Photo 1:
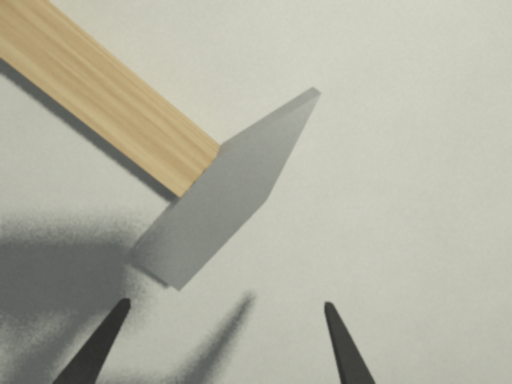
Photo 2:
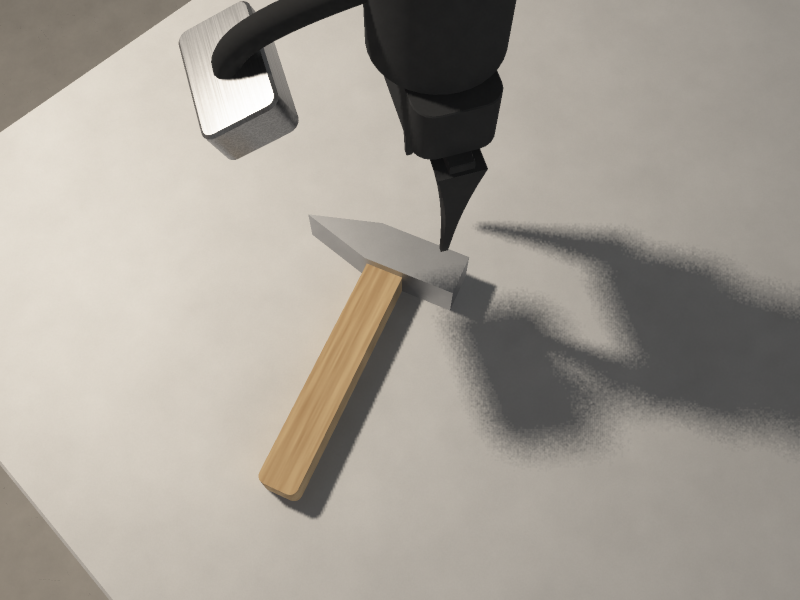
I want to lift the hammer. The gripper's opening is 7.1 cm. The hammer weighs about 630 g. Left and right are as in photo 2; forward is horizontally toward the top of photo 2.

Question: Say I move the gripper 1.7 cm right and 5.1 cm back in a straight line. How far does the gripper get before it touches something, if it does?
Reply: All the way
